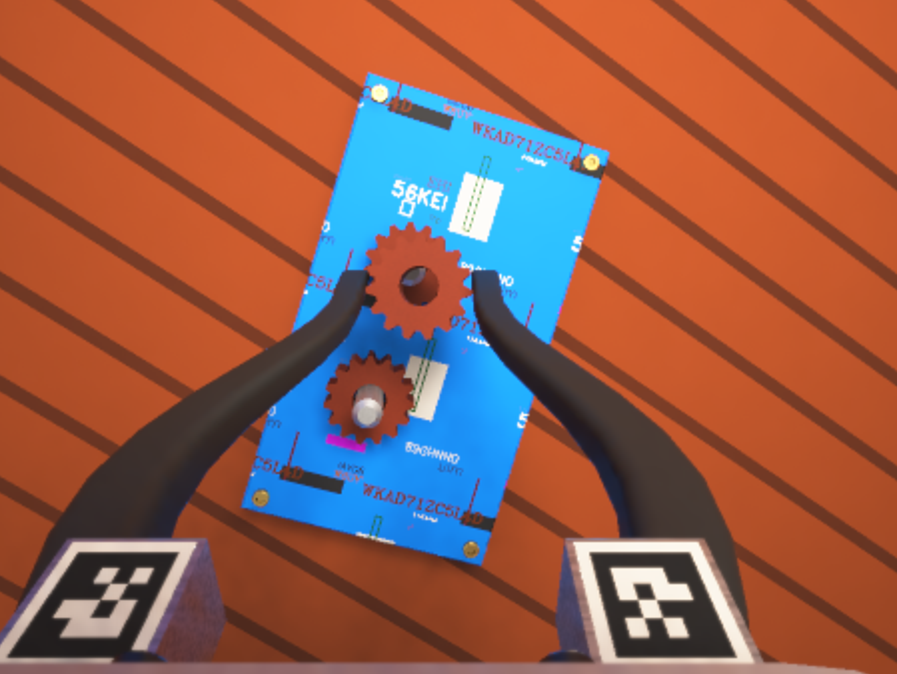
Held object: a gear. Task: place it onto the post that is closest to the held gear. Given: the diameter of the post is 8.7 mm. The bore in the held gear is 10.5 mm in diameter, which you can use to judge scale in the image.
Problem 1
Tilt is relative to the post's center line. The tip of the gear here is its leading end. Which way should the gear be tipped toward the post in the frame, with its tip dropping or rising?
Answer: rising
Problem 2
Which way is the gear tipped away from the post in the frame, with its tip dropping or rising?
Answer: dropping
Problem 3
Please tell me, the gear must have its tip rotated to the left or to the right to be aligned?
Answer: To the left.
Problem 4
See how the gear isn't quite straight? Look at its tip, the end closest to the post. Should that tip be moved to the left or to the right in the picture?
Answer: Left
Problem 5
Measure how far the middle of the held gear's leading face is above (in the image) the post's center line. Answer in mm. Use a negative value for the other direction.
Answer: -4
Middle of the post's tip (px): [410, 271]
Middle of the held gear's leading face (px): [421, 287]
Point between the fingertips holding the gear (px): [420, 275]
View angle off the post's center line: 5°
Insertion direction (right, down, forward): [-0.09, -0.06, 0.99]
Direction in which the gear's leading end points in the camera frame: [0.02, 0.07, 1.00]
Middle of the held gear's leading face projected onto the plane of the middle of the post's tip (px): [420, 285]
